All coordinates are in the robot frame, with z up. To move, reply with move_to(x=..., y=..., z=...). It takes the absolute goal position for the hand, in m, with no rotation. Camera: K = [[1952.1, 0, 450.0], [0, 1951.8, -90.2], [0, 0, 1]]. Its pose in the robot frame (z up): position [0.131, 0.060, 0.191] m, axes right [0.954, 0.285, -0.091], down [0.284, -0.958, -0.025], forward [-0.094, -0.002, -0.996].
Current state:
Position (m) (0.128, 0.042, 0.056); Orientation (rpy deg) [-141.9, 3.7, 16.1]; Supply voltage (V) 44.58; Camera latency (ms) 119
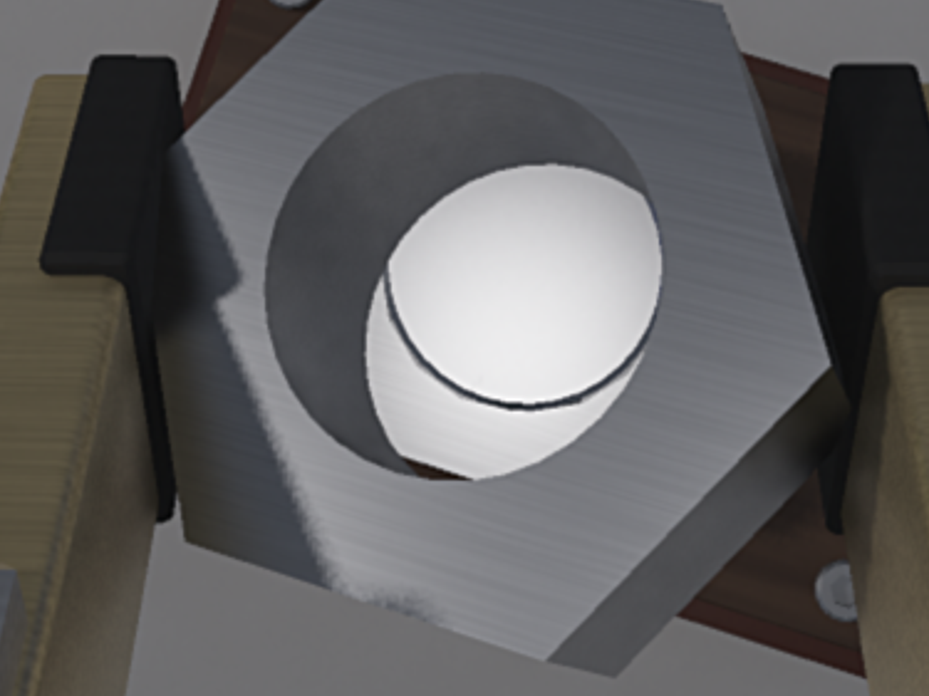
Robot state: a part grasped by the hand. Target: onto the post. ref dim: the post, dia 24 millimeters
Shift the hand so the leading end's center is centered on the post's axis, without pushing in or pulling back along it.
move_to(x=0.126, y=0.048, z=0.055)

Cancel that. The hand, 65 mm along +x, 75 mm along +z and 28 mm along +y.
move_to(x=0.193, y=0.070, z=0.131)

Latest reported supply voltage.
44.58 V
